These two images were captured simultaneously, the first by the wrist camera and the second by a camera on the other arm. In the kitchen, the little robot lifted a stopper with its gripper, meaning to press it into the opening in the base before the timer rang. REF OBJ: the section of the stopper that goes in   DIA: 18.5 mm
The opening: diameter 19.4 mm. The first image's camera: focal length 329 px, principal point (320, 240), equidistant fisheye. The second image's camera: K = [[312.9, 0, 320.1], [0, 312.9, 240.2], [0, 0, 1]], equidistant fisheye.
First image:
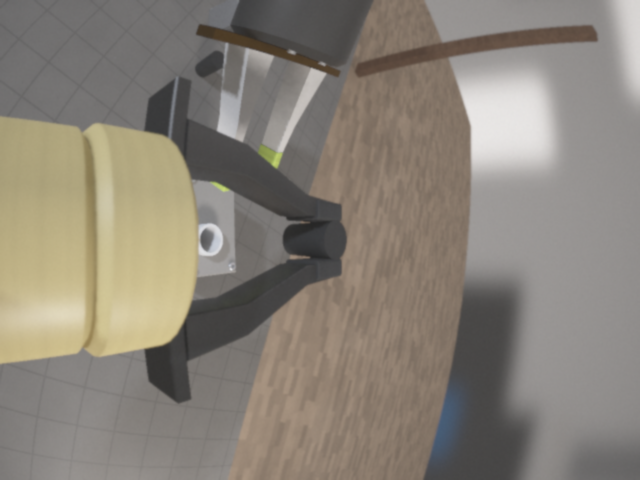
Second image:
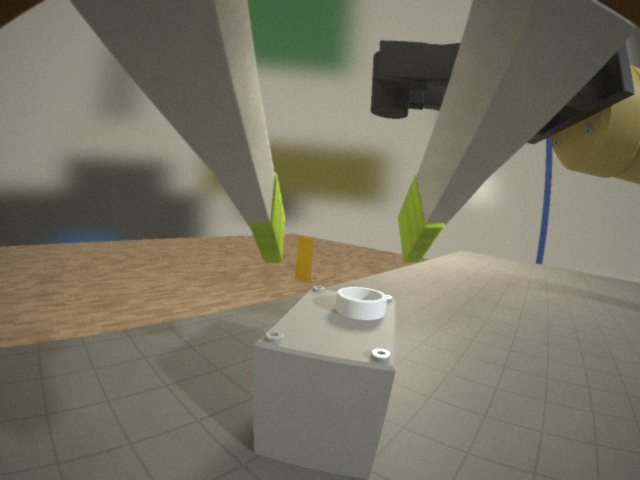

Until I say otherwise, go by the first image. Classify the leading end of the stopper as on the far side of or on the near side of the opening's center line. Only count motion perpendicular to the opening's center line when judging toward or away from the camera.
near side
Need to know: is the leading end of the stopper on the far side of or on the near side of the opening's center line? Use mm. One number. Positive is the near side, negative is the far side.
5
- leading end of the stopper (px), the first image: (293, 239)
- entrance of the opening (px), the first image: (210, 239)
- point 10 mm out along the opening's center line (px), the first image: (218, 239)
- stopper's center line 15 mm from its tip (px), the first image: (314, 239)
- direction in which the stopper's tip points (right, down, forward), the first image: [-0.79, -0.01, 0.61]
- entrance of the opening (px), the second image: (362, 293)
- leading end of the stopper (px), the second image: (389, 113)
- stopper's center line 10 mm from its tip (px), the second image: (390, 93)
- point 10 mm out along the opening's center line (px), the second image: (364, 273)
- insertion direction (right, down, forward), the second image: [-0.09, 0.99, 0.13]
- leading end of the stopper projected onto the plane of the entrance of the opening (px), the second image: (371, 295)
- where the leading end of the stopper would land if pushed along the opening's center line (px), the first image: (205, 239)
